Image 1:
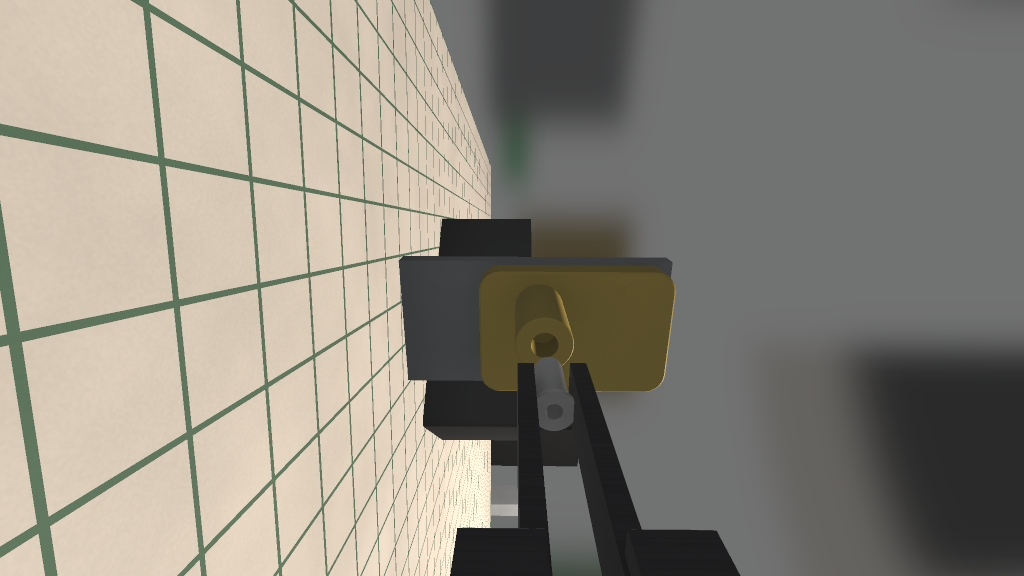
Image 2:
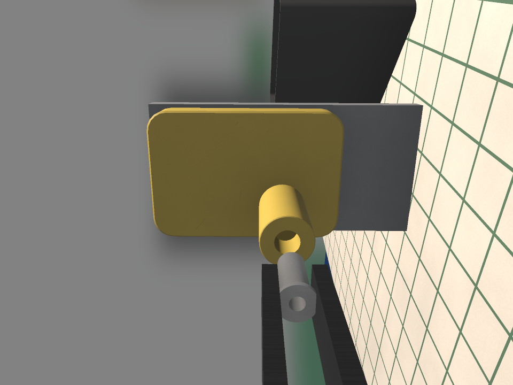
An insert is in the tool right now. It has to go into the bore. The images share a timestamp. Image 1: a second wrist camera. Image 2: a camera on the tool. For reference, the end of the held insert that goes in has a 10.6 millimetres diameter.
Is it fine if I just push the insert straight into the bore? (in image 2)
Yes. It's lined up and straight, so push it straight in.
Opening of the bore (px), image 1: (544, 345)
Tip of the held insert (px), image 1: (548, 369)
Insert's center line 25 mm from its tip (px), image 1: (553, 408)
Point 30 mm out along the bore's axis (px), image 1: (550, 382)
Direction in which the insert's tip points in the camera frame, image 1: [0.01, -0.31, 0.95]
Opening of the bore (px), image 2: (287, 242)
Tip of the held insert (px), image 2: (290, 264)
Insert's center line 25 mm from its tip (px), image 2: (296, 300)
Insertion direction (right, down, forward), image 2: [0.01, -0.31, 0.95]
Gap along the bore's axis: 20.3 mm
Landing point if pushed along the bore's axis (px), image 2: (287, 241)
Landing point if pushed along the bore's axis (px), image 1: (544, 345)
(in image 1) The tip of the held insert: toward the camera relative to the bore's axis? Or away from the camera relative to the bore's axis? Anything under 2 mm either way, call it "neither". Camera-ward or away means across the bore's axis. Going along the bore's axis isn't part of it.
neither
